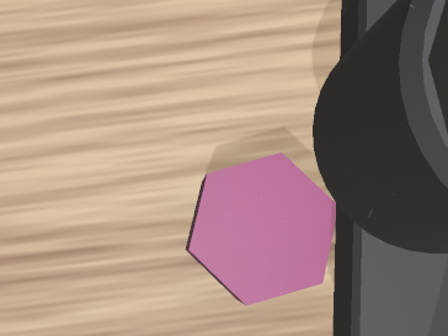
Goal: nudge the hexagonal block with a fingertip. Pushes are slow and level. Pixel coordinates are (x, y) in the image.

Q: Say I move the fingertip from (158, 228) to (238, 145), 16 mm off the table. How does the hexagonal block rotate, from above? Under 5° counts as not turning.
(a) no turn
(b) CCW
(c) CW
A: c
